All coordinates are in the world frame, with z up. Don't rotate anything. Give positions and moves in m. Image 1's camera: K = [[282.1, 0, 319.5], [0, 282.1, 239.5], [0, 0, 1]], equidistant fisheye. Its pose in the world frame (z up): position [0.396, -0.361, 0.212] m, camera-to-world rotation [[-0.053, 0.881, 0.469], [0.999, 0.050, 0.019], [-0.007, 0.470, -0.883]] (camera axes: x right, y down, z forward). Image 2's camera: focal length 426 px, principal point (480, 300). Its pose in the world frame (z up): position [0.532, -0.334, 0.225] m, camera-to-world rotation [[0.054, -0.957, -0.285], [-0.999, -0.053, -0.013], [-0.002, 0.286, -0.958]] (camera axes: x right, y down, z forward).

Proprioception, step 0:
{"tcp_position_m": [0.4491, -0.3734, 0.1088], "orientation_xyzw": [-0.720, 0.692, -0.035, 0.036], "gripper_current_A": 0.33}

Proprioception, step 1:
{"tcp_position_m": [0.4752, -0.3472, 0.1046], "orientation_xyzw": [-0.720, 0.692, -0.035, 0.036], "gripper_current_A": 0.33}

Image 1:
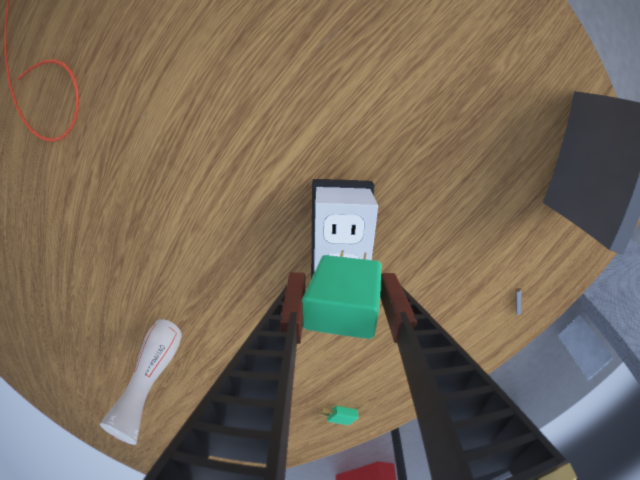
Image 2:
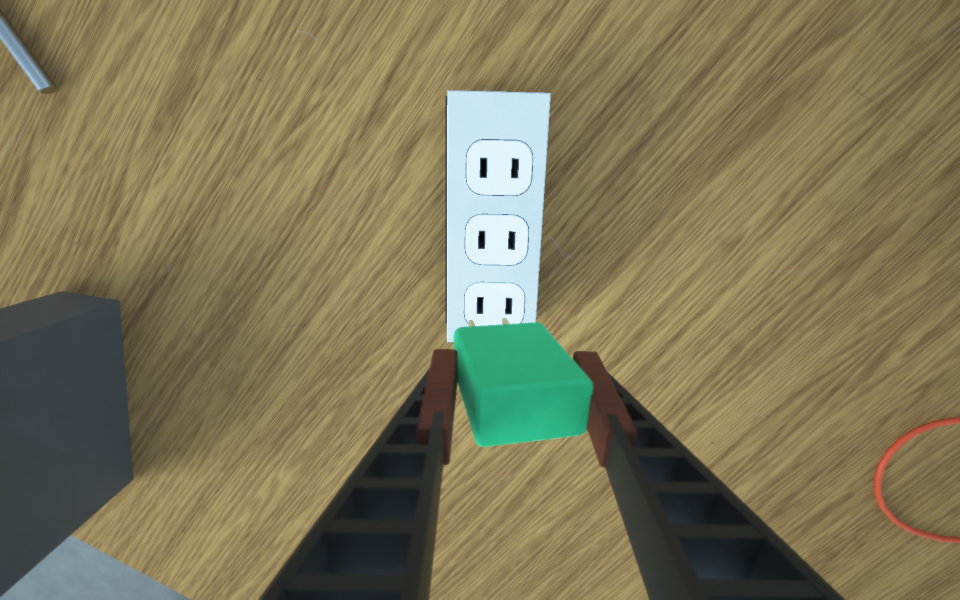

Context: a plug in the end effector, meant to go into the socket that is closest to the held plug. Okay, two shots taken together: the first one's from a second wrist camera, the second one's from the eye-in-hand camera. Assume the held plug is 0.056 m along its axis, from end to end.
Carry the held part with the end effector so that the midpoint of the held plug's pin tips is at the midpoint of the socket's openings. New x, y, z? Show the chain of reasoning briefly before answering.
Now at [0.4752, -0.3472, 0.1046]
Move by [-0.0014, -0.0038, -0.0307]
x: 0.4752 - 0.0014 = 0.4738
y: -0.3472 - 0.0038 = -0.3510
z: 0.1046 - 0.0307 = 0.0739
Answer: [0.4738, -0.3510, 0.0739]

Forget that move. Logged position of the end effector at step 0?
[0.4491, -0.3734, 0.1088]

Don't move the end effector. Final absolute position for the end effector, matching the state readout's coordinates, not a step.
[0.4752, -0.3472, 0.1046]
